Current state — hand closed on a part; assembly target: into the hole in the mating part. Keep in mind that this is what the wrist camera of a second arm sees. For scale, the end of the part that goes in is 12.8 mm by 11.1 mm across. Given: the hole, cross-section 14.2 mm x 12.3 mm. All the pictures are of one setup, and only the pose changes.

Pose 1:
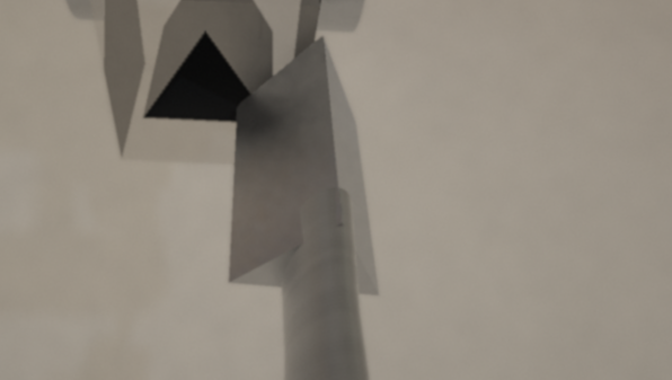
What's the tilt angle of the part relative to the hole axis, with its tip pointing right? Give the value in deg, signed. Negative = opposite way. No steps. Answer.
0
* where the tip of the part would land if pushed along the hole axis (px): (304, 84)

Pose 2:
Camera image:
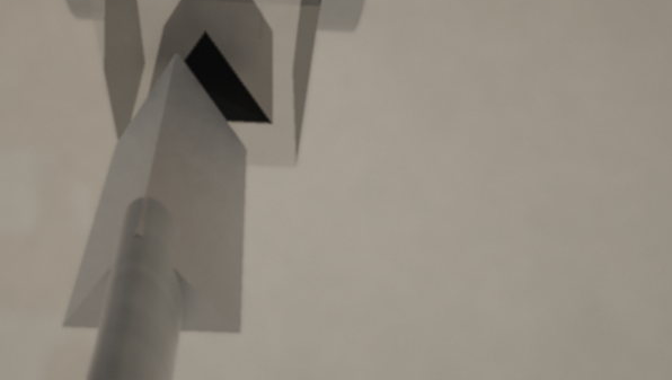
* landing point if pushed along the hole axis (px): (186, 77)

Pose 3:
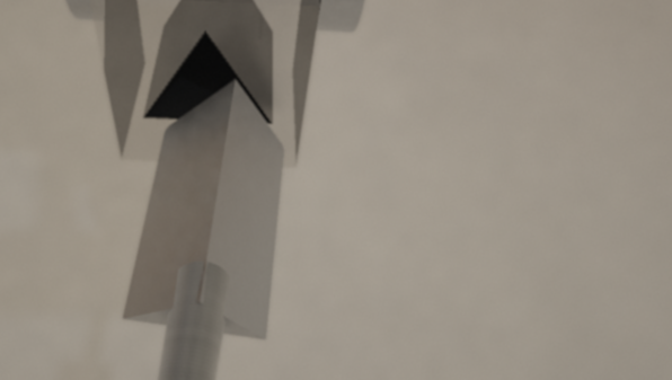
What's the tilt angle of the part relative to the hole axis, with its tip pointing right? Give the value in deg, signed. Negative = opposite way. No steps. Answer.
4
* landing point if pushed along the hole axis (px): (230, 97)

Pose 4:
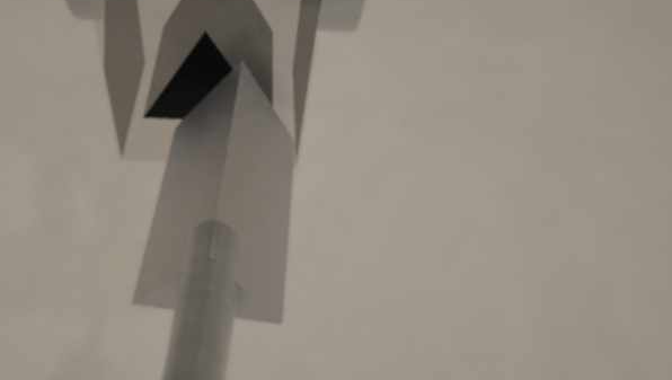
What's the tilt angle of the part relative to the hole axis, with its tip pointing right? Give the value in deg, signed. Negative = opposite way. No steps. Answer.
4
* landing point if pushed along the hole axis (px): (238, 95)
